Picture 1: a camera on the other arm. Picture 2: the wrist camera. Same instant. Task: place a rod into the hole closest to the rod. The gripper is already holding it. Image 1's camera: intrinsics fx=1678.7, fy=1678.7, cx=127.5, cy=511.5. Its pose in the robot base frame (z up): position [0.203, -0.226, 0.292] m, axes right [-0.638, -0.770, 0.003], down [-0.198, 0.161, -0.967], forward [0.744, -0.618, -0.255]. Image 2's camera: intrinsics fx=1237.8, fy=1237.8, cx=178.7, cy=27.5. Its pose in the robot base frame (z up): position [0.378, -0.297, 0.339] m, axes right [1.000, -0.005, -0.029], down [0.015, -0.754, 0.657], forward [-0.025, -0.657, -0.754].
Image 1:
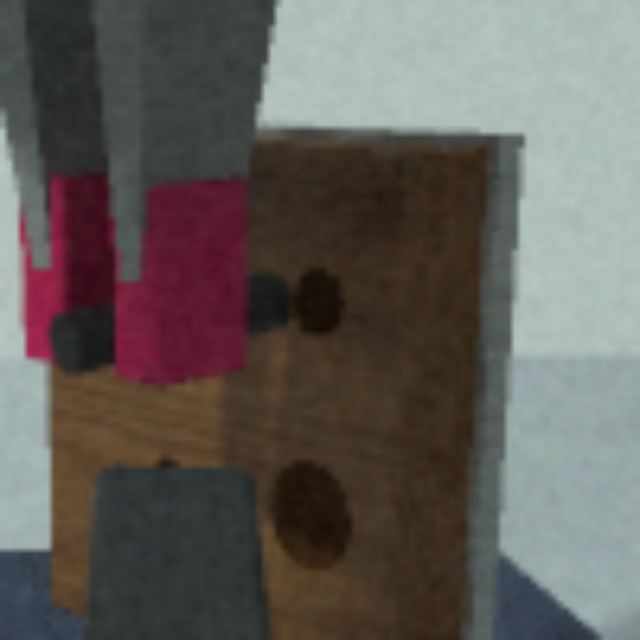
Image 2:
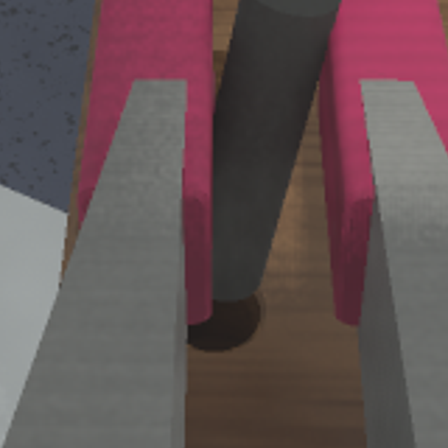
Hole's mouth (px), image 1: (316, 302)
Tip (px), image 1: (275, 300)
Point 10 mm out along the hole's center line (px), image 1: (268, 308)
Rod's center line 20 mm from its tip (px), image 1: (159, 324)
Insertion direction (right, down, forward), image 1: [0.77, -0.16, 0.62]
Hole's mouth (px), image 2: (213, 308)
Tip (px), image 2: (221, 269)
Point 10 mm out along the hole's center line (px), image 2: (215, 249)
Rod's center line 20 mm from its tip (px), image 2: (258, 122)
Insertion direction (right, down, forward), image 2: [0.01, 0.75, 0.66]
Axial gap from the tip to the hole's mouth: 8.0 mm
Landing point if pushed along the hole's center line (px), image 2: (219, 315)
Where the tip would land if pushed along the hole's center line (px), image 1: (313, 295)
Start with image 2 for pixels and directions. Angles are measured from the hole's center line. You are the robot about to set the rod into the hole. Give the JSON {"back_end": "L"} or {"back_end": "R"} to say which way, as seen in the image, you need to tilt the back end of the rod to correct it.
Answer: {"back_end": "L"}
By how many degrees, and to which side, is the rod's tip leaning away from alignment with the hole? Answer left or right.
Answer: 9.2 degrees, left
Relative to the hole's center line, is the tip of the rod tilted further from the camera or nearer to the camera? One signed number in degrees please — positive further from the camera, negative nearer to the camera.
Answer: -6.4
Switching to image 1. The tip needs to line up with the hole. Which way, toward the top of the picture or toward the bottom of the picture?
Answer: Down
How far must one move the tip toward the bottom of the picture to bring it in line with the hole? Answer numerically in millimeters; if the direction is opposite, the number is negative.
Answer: +1.0
